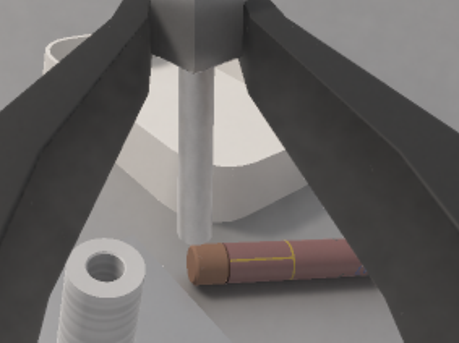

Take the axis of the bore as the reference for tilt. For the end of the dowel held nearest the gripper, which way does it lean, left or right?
left

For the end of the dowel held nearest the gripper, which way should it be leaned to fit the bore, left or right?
right

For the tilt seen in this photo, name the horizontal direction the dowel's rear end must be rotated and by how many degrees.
Right, 8°

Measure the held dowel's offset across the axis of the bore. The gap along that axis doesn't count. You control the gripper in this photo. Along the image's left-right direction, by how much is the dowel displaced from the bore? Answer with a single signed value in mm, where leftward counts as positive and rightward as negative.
-22.2 mm
